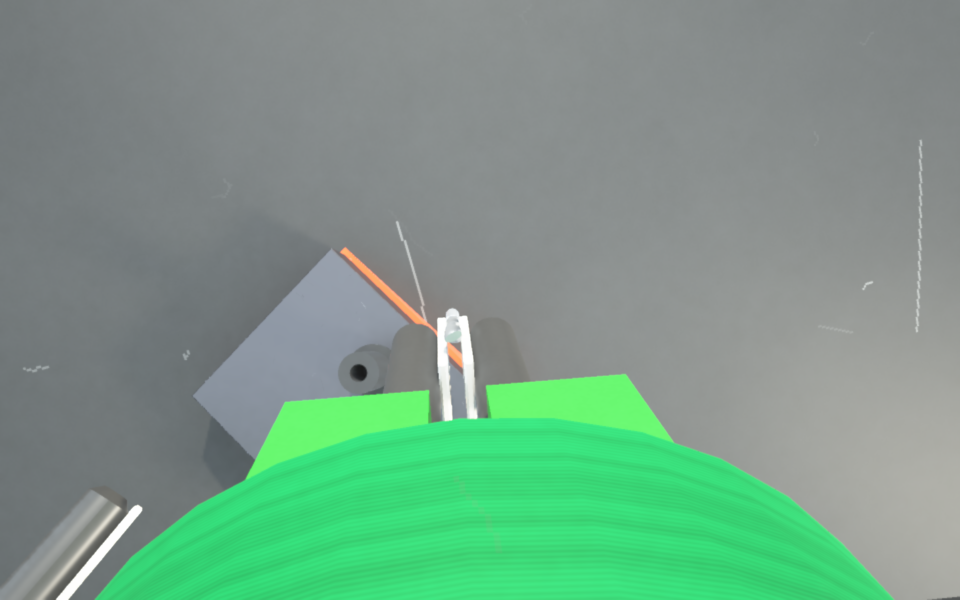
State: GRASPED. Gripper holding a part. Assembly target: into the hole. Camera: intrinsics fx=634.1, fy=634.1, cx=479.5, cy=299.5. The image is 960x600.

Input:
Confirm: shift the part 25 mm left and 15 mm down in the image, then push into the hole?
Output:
Not yet. Tilt the part's back end 7° left and 6° up in the image, pivoting on its leading end. Then make that move, and push it straight in.
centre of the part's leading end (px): [452, 314]
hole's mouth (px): [358, 373]
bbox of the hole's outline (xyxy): [349, 364, 367, 381]
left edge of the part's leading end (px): [446, 314]
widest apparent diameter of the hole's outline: 18 px
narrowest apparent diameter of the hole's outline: 17 px
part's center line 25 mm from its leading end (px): [452, 322]
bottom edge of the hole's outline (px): [358, 382]
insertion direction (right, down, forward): [0.07, 0.06, 1.00]
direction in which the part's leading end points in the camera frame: [-0.05, -0.04, 1.00]
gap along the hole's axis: 2 mm
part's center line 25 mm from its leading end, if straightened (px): [439, 310]
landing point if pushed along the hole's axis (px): [453, 315]
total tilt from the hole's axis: 9°
